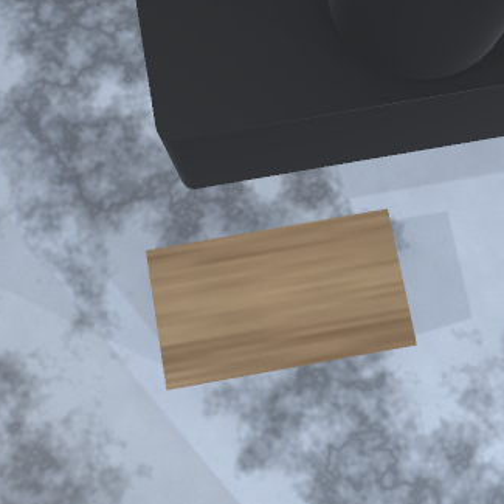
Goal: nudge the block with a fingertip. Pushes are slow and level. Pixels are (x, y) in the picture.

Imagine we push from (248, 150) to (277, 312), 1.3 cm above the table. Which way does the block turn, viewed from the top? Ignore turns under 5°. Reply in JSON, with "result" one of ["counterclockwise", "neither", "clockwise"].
{"result": "neither"}
